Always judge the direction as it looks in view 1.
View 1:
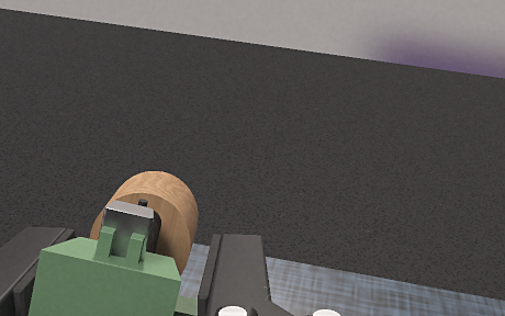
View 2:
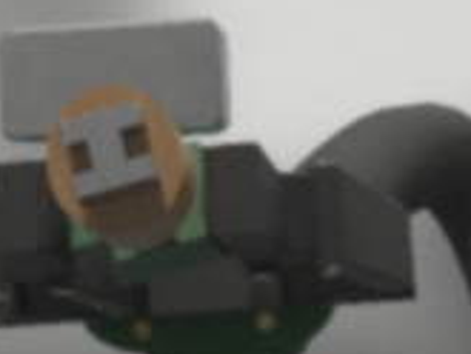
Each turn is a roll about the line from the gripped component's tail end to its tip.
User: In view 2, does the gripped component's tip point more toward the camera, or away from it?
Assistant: toward
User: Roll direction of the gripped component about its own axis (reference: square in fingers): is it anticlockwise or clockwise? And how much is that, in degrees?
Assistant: clockwise, 12.1°
